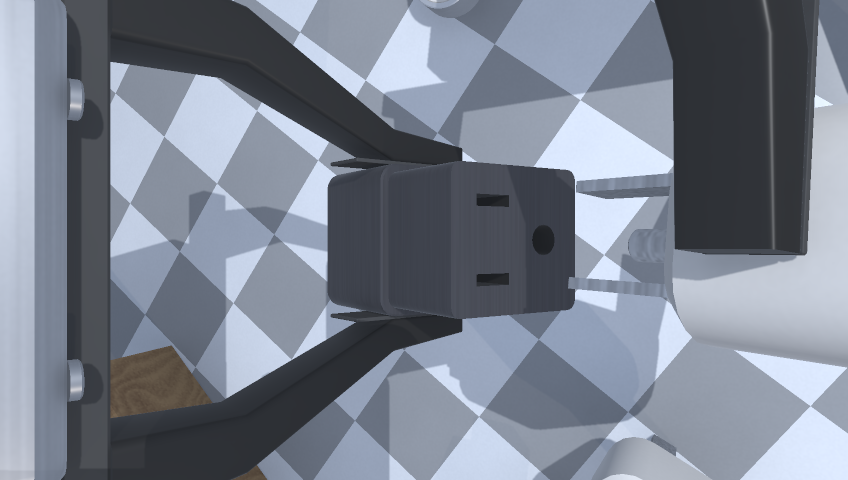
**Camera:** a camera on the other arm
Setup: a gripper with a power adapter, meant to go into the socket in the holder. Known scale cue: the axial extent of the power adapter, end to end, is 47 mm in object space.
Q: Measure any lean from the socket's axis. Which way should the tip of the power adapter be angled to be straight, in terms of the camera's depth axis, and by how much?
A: Away from the camera, 3°

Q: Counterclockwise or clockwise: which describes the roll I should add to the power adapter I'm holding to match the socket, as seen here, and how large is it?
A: Counterclockwise, 6°.
